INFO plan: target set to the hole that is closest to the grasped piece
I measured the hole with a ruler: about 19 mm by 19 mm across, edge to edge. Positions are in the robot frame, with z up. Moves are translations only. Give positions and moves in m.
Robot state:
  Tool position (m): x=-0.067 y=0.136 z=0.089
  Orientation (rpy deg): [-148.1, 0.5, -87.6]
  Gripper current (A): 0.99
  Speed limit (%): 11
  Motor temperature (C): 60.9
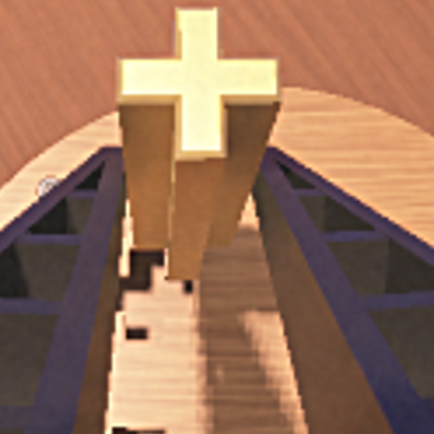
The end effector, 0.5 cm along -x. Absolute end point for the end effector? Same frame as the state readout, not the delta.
x=-0.072 y=0.136 z=0.089
